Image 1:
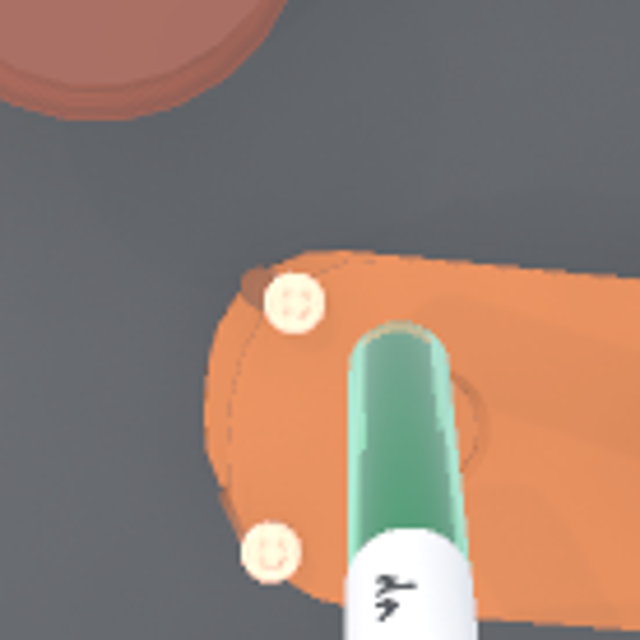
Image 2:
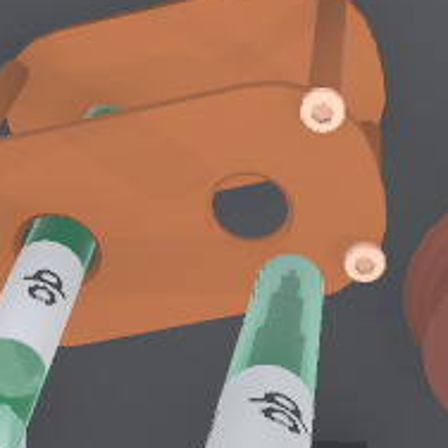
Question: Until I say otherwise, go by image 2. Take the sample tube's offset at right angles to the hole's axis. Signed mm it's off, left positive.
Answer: -8 mm
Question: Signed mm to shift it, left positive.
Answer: 8 mm
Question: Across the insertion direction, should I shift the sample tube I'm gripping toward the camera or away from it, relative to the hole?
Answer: I should shift it toward the camera.
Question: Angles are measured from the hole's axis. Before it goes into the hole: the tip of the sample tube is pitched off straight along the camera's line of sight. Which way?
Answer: Away from the lens
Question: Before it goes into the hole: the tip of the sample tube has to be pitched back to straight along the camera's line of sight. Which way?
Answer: Toward the lens
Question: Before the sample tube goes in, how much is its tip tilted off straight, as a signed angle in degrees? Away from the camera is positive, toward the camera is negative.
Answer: +17°
